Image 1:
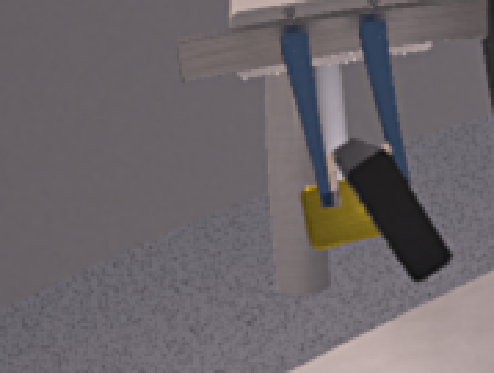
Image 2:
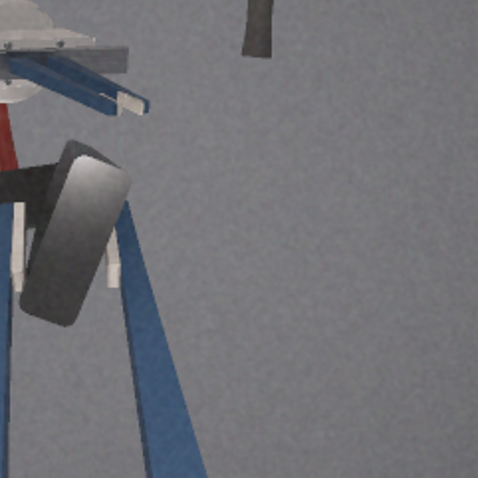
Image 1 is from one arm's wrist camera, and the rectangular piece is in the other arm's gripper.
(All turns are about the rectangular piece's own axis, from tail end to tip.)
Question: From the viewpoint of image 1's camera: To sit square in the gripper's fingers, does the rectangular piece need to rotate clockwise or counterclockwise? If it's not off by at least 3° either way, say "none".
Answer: clockwise

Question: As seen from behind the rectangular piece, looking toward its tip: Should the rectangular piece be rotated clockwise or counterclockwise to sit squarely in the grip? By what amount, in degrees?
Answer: counterclockwise, 24°

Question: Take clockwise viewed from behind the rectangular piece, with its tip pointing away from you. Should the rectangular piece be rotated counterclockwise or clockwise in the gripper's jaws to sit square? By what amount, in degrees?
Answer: counterclockwise, 24°

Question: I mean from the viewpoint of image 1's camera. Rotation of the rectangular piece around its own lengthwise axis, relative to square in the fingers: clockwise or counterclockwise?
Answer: counterclockwise
